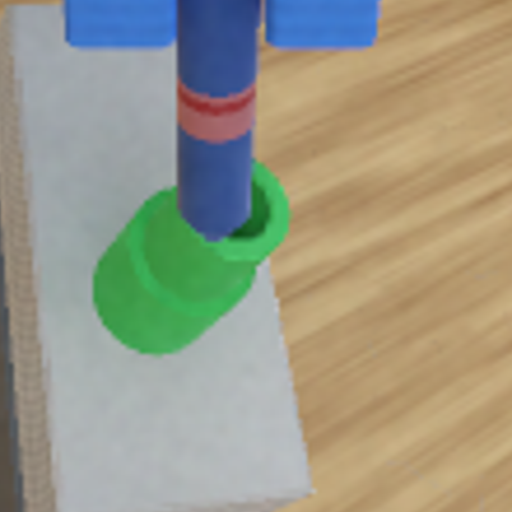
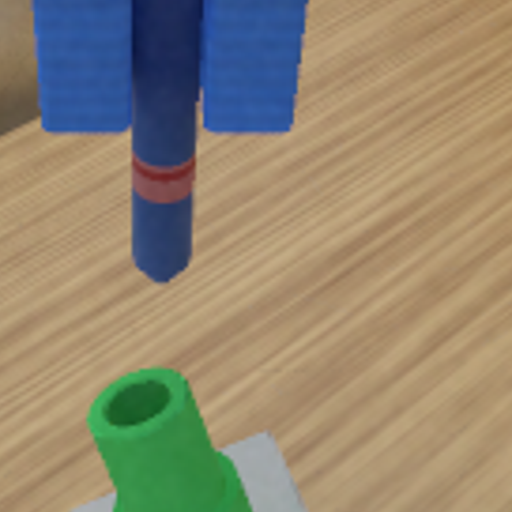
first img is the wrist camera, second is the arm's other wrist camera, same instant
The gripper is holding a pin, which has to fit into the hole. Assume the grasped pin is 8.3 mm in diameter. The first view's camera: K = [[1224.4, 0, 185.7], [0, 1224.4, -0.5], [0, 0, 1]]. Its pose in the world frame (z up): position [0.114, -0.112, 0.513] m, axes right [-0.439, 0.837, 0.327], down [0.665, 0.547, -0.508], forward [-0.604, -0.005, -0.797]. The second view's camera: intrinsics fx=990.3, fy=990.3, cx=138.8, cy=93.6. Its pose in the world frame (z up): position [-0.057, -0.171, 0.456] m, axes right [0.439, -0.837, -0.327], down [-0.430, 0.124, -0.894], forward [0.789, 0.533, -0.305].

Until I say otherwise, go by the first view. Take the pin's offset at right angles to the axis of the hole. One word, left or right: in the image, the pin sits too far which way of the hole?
left
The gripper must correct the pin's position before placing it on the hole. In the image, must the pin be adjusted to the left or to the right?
To the right
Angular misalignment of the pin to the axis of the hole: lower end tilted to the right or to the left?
Right
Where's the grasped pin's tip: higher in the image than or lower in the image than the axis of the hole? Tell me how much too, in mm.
10 mm lower
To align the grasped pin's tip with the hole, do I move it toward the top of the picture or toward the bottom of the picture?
Up
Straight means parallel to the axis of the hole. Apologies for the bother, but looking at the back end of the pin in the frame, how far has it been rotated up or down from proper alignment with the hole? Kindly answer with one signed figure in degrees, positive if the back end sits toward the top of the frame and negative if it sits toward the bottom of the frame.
+19.3°
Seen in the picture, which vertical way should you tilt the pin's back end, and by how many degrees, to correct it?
Down, 19.3°
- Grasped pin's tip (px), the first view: [213, 234]
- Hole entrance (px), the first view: [237, 204]
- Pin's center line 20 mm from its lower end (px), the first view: [216, 108]
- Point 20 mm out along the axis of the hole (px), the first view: [299, 139]
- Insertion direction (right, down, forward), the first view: [-0.33, 0.51, 0.80]
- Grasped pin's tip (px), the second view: [161, 278]
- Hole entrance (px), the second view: [137, 400]
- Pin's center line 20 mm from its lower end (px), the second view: [163, 176]
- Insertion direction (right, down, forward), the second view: [0.33, 0.89, 0.31]
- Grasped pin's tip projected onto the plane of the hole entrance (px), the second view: [186, 345]
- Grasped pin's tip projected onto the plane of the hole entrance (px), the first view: [180, 268]
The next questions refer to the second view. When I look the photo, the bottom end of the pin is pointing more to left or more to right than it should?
left
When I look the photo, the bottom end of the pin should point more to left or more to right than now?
right
